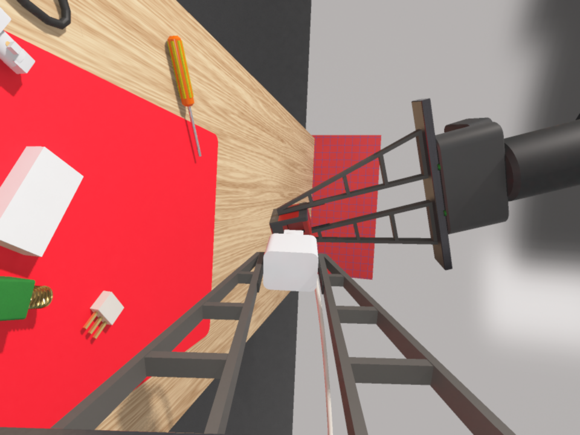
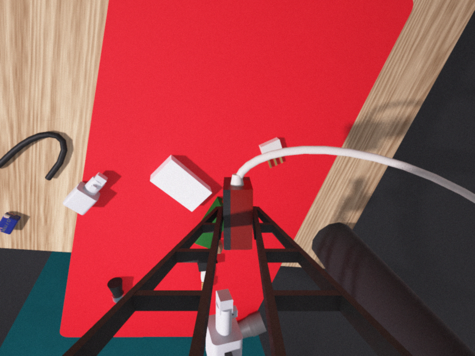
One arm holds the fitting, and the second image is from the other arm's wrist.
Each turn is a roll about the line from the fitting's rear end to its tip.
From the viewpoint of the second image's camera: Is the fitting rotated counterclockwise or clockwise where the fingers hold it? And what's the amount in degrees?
counterclockwise, 1°
